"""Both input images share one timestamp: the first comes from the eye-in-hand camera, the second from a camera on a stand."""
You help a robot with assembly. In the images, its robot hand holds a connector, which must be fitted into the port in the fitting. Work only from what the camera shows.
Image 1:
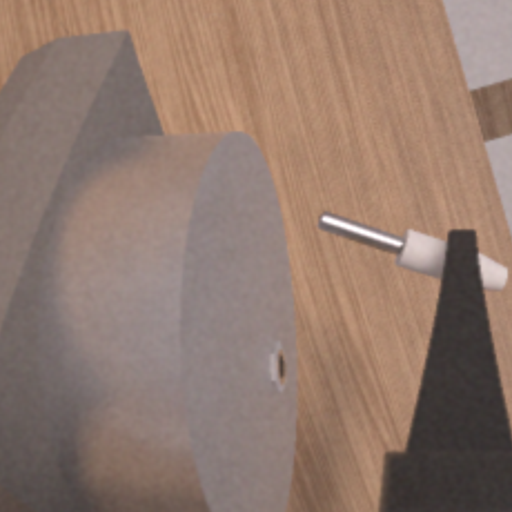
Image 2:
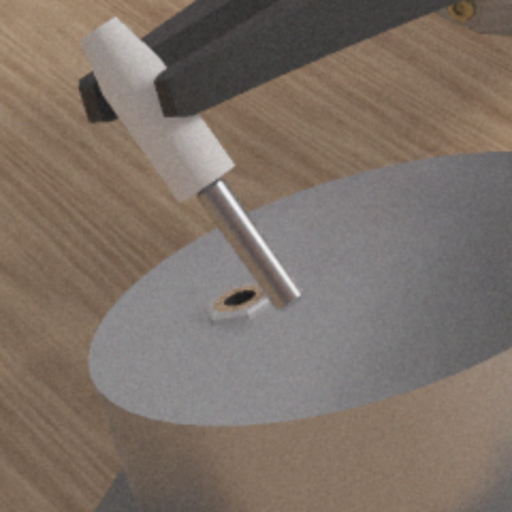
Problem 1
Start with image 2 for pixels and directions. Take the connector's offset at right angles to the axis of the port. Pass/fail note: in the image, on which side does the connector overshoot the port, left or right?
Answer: Right
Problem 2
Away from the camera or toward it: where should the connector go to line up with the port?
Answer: Away from it
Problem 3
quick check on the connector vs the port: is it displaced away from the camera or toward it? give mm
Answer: toward the camera, 29.3 mm
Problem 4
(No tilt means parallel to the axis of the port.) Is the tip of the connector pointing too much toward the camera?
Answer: Yes
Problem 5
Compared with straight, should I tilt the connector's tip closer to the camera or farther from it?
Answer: Farther from the camera.
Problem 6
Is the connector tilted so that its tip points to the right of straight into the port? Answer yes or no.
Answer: yes
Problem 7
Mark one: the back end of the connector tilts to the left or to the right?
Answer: left
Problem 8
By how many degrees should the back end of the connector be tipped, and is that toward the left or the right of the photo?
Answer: 17°, toward the right.
